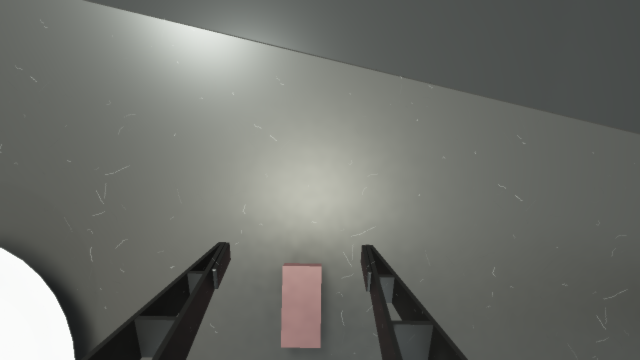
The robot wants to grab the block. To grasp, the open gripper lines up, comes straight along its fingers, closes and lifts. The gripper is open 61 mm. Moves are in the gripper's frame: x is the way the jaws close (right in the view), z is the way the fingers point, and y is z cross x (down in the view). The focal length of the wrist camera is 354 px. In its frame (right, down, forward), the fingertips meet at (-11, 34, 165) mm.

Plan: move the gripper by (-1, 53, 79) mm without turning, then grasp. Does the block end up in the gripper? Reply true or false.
false
